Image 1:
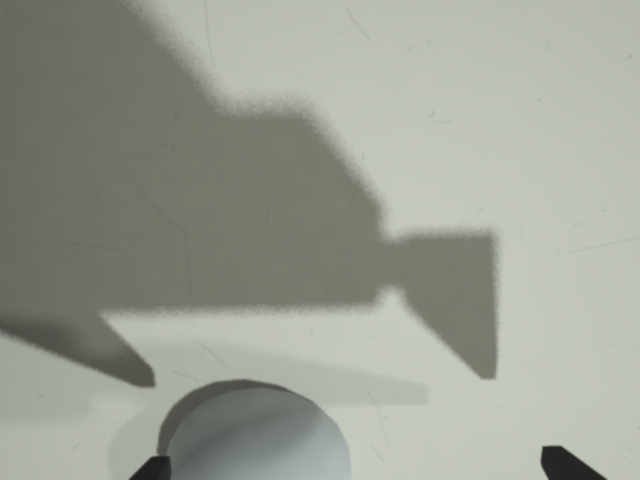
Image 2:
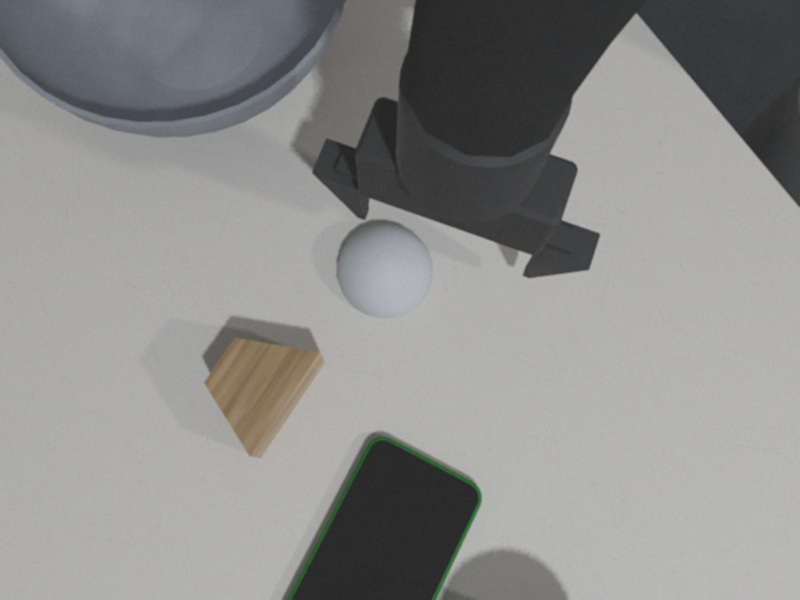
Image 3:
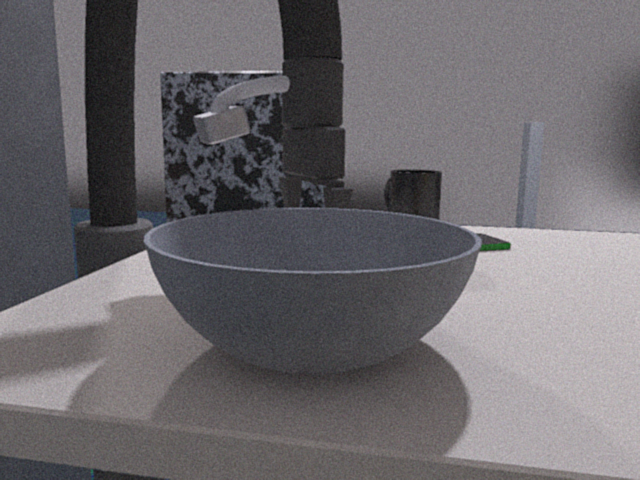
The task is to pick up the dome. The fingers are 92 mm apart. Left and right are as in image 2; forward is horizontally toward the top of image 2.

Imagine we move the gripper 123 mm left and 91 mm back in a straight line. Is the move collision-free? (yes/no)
yes
